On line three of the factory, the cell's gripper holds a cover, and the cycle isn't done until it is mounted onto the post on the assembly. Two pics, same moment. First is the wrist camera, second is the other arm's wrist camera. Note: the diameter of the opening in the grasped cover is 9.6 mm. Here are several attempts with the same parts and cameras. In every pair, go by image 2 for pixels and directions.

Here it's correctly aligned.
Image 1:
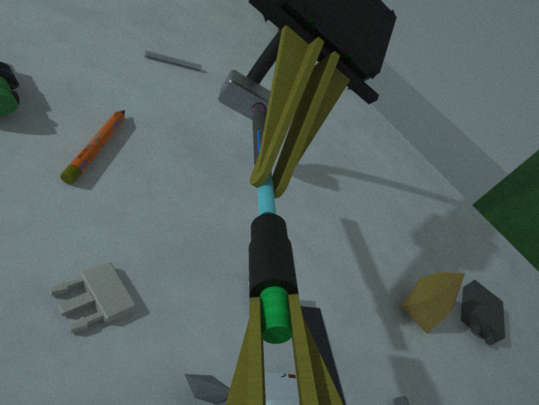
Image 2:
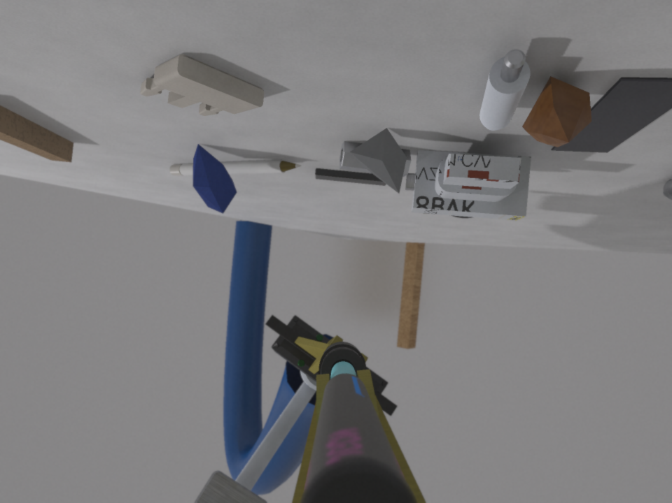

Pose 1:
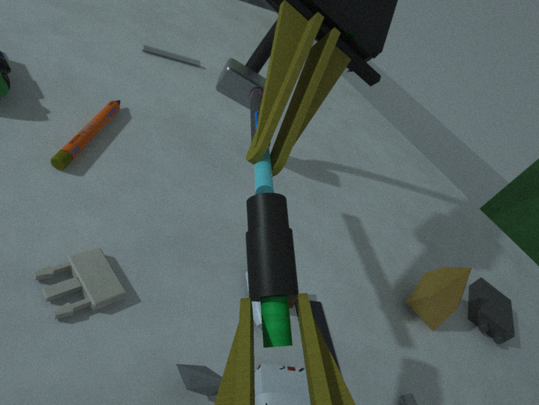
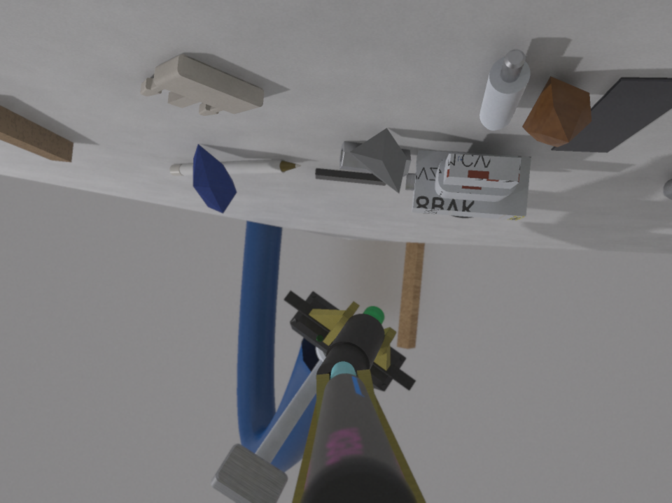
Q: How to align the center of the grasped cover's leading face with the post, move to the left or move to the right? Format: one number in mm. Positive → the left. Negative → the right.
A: -2.6
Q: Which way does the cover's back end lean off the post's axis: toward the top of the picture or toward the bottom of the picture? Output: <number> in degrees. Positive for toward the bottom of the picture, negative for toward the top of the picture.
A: -26.7
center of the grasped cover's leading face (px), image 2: (336, 381)
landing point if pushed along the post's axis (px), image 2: (336, 385)
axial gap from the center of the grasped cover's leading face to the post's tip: 13.1 mm

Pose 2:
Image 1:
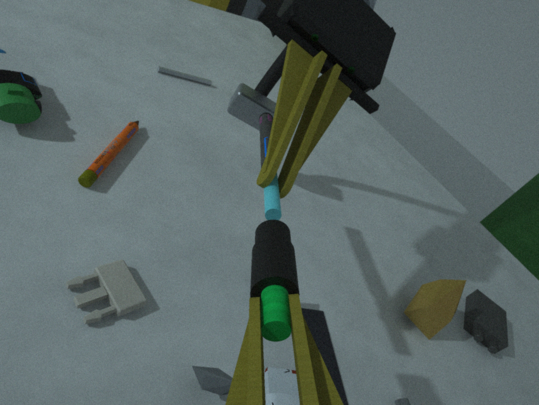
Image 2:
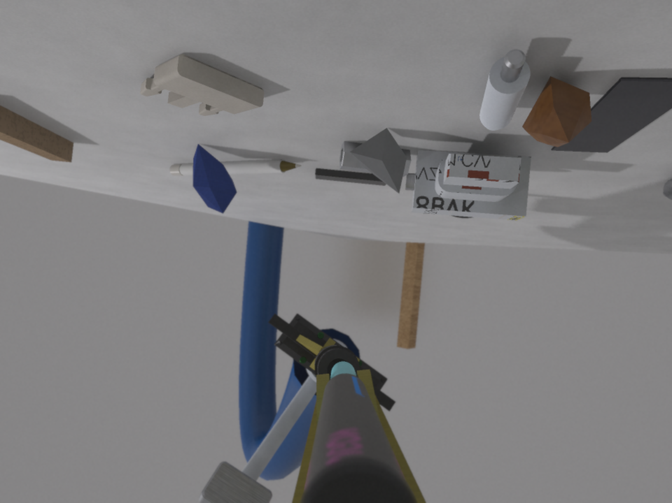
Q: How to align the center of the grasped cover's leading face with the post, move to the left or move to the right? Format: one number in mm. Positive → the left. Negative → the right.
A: -1.6
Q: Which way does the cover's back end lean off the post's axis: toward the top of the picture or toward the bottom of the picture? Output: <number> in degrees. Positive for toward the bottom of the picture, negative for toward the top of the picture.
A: 2.2
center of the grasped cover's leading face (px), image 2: (338, 370)
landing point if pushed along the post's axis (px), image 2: (338, 375)
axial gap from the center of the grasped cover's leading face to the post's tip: 17.3 mm

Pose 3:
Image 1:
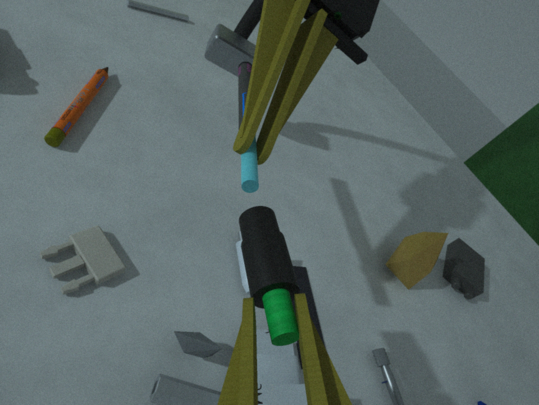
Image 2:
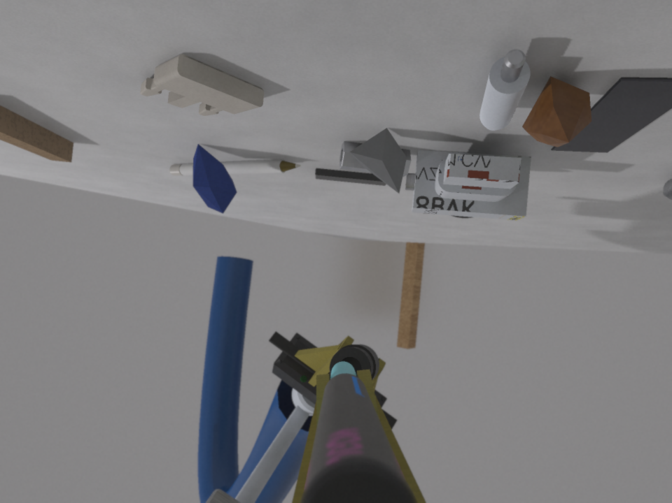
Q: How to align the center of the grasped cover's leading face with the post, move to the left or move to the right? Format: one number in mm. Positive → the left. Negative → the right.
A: 3.1
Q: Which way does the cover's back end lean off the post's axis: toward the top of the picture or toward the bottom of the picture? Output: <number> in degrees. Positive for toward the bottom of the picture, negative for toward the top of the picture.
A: 2.4
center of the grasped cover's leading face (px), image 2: (350, 368)
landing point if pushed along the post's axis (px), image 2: (351, 373)
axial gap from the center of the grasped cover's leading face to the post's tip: 20.9 mm
